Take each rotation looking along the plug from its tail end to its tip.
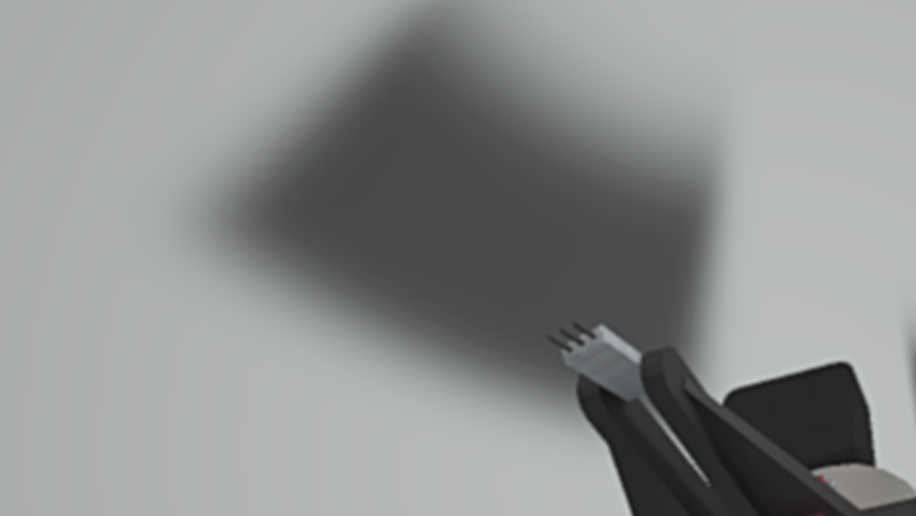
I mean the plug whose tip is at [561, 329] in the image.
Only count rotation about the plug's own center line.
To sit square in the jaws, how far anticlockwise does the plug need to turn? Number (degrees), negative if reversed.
12
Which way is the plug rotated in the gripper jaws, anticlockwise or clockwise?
Clockwise
